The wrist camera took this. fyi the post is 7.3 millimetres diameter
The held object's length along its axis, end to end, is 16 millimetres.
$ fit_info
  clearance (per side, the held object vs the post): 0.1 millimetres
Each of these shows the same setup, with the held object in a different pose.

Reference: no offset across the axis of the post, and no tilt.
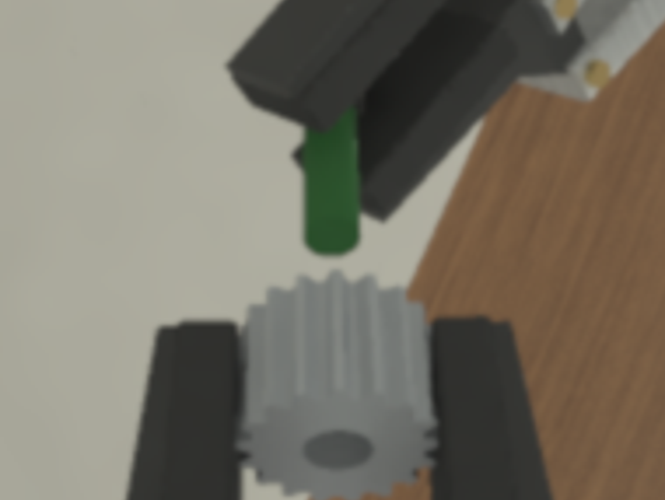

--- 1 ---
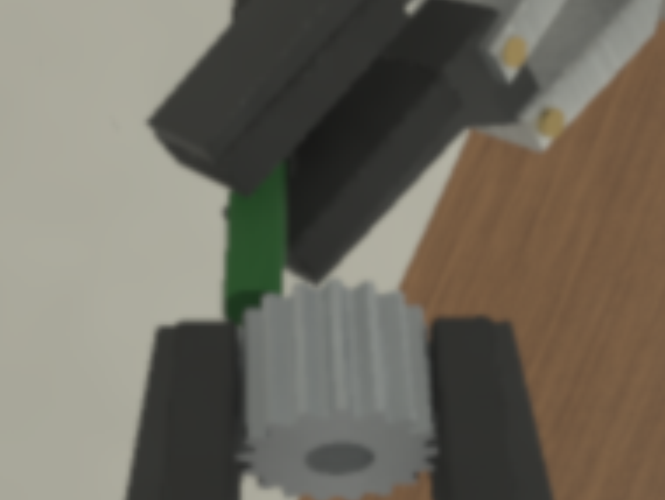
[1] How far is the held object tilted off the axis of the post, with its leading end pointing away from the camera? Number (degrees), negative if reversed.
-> -6
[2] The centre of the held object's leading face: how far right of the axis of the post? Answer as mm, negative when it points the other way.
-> 9.3
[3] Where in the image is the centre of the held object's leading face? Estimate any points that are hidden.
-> (332, 334)
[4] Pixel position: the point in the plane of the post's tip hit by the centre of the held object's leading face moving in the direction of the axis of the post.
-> (331, 310)
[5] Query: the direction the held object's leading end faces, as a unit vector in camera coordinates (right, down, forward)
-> [-0.04, -0.71, 0.70]

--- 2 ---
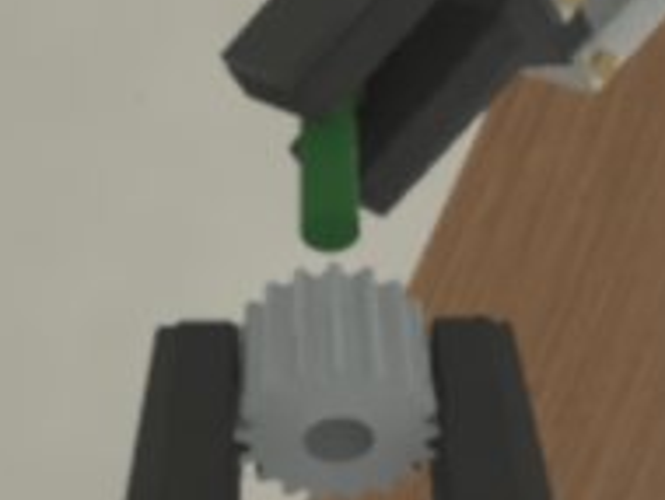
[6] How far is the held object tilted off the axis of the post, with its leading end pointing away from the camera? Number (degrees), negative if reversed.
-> 6
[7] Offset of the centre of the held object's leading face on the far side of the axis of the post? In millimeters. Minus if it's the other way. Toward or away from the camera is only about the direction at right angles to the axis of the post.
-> 4.4
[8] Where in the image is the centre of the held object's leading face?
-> (332, 333)
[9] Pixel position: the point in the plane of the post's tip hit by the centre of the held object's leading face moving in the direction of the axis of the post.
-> (330, 257)
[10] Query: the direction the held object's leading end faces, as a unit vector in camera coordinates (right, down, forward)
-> [-0.03, -0.56, 0.83]

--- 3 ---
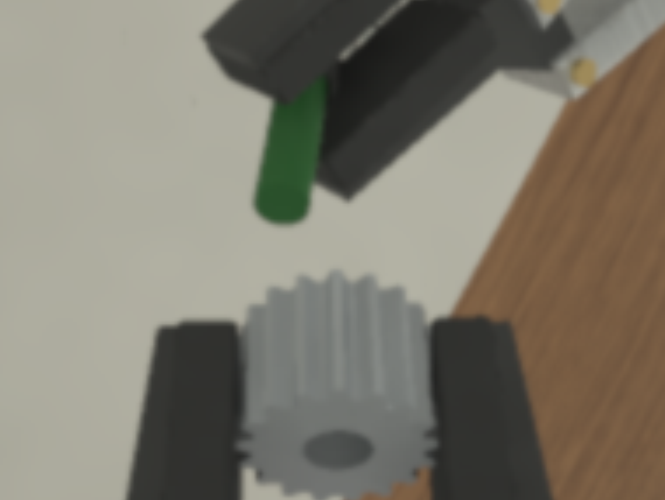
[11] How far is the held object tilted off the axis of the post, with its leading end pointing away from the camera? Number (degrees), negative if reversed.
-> -1
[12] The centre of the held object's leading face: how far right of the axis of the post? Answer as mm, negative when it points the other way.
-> 8.5
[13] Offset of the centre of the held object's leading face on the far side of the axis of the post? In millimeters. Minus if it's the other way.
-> 0.9
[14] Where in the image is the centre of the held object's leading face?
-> (334, 333)
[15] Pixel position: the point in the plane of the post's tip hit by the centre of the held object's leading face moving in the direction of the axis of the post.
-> (347, 219)
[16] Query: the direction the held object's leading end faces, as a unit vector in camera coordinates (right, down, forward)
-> [-0.01, -0.64, 0.77]

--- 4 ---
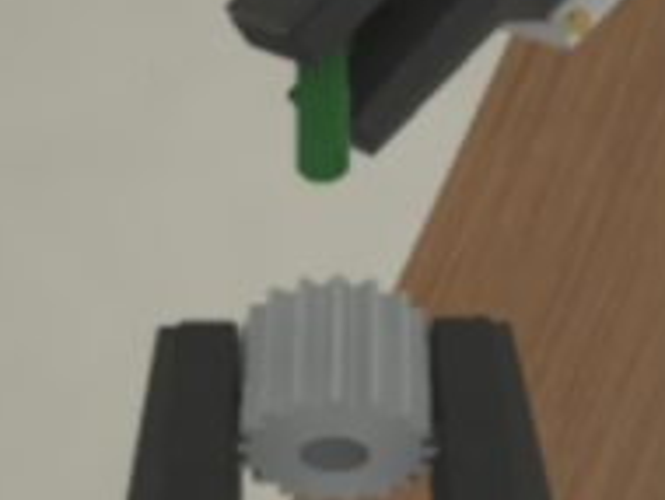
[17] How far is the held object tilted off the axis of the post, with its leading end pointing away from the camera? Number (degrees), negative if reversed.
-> -2
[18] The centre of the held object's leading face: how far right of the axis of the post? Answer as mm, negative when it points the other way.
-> 1.4
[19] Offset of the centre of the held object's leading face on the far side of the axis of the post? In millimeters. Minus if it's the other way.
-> -0.5
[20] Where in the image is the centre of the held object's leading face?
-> (336, 333)
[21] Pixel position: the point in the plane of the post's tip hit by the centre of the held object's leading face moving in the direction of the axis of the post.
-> (333, 161)
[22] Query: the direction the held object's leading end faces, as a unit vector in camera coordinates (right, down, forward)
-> [0.02, -0.68, 0.73]

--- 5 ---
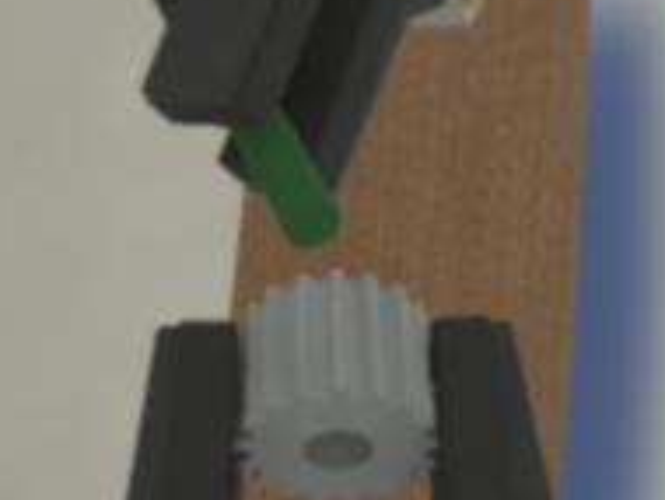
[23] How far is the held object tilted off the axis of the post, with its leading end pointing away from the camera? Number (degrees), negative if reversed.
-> 7
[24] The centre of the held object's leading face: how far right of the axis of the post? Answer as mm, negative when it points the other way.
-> -3.8
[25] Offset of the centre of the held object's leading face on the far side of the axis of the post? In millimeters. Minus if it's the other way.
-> 2.1
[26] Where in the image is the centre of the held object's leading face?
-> (334, 333)
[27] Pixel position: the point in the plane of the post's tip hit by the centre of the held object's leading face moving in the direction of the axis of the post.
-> (291, 251)
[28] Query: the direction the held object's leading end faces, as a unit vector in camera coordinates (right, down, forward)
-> [-0.01, -0.64, 0.77]

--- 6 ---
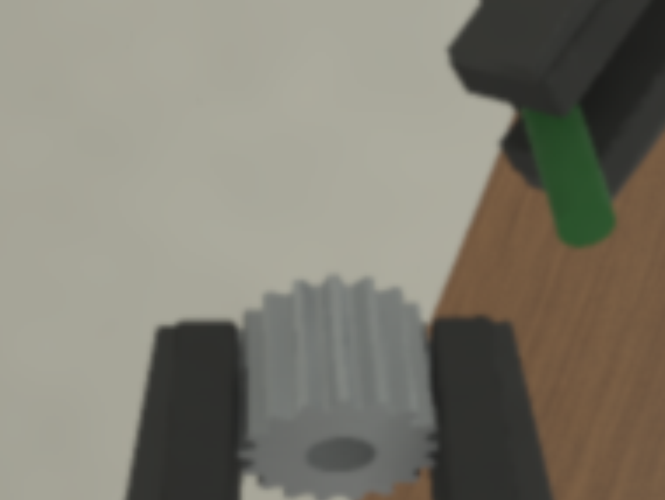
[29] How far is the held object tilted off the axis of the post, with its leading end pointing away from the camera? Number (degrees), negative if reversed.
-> -3
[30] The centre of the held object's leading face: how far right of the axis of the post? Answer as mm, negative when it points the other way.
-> -31.6
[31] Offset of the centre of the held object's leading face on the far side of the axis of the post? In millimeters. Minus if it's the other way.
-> 1.2
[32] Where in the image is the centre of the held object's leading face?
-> (331, 334)
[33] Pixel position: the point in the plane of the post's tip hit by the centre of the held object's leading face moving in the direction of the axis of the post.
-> (327, 283)
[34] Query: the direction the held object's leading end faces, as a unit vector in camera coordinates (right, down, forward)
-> [-0.05, -0.68, 0.73]
